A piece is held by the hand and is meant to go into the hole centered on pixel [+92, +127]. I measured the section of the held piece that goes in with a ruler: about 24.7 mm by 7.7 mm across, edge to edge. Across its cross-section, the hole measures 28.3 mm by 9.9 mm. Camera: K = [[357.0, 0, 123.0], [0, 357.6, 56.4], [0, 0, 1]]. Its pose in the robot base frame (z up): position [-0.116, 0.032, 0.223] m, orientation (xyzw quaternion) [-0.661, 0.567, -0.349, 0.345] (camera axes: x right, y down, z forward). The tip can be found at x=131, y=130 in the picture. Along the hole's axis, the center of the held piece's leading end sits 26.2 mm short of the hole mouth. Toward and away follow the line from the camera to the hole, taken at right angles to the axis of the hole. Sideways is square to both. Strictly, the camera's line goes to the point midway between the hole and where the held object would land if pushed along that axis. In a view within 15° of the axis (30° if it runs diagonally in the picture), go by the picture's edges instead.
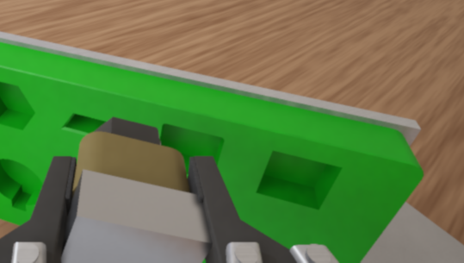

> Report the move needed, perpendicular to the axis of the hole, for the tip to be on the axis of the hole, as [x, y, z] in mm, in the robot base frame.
[4.1, 23.2, -29.2]
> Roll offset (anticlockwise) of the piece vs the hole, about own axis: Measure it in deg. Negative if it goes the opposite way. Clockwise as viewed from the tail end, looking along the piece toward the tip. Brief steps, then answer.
Across its tip, its midline runs from x=99, y=122 to x=162, y=137
Matched to the hole, that would run from x=98, y=128 to x=164, y=132
So it's rolled about 13° clockwise
=> -13
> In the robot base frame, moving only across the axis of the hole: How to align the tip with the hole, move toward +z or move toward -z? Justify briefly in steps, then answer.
Move to the right ≈ -14.3 mm, along [-0.17, -0.94, -0.28]
Move away from the viewer ≈ 34.6 mm, along [0.05, 0.28, -0.96]
z: -14.3 × -0.28 + 34.6 × -0.96 = -29.2 mm
=> -z
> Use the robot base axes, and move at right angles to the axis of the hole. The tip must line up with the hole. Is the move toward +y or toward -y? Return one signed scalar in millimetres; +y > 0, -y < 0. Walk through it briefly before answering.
Move to the right ≈ -14.3 mm, along [-0.17, -0.94, -0.28]
Move away from the viewer ≈ 34.6 mm, along [0.05, 0.28, -0.96]
y: -14.3 × -0.94 + 34.6 × 0.28 = 23.1 mm
=> 23.1
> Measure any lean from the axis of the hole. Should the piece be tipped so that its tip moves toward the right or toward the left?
Its tip should move toward the right.
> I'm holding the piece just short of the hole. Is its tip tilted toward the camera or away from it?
Away from the camera.
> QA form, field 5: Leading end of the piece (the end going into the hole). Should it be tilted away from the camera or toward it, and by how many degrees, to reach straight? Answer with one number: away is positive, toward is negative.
-7°
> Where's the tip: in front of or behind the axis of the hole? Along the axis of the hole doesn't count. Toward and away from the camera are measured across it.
in front
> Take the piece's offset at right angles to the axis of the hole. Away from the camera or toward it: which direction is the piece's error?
Toward the camera.
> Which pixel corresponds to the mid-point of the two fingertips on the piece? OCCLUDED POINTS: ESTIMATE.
x=132, y=172
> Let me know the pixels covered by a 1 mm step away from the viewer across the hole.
1.6
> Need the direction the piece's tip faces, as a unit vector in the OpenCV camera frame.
[0.00, -0.48, 0.88]
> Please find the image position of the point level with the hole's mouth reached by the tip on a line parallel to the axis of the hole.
x=148, y=87
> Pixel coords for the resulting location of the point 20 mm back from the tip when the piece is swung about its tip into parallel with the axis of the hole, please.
x=113, y=174
